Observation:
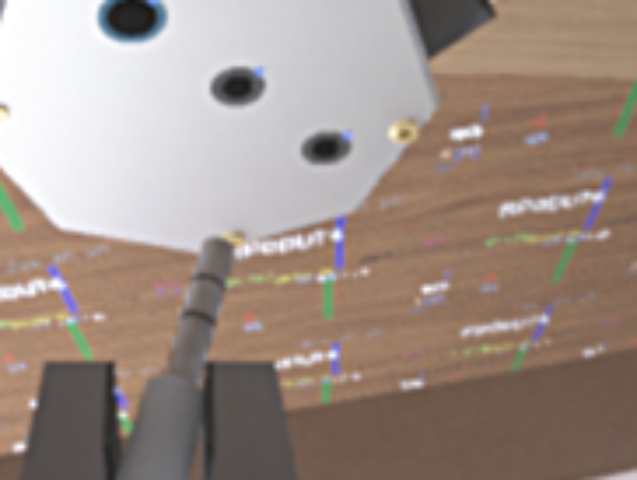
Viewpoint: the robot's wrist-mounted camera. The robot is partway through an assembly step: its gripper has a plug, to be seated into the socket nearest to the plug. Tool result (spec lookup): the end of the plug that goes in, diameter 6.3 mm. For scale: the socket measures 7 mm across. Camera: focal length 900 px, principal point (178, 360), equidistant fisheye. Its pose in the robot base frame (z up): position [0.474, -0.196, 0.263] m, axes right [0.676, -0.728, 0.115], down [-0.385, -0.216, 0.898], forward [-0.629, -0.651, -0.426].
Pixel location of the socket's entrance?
(237, 87)
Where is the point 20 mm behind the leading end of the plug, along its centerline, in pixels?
(192, 339)
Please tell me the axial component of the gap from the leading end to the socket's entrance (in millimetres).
41.7
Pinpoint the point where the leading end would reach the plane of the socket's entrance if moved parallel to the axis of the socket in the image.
(205, 81)
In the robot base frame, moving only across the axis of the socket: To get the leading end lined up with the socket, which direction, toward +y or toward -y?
-y
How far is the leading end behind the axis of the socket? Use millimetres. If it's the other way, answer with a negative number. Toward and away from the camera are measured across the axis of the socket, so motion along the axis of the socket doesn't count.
-2.5
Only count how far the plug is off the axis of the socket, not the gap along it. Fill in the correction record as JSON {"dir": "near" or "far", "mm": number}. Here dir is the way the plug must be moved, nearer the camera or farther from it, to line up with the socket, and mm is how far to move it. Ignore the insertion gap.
{"dir": "far", "mm": 2.5}
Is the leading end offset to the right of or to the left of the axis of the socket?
left
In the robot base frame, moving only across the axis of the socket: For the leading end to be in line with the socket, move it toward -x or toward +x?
+x
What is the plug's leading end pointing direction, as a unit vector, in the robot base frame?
[0.20, -0.31, -0.93]
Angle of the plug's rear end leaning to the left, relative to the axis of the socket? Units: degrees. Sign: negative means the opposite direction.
17
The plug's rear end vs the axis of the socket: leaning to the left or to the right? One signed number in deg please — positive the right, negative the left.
-17
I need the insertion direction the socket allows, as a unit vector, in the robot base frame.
[0.00, -0.10, -1.00]
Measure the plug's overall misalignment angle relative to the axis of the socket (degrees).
17
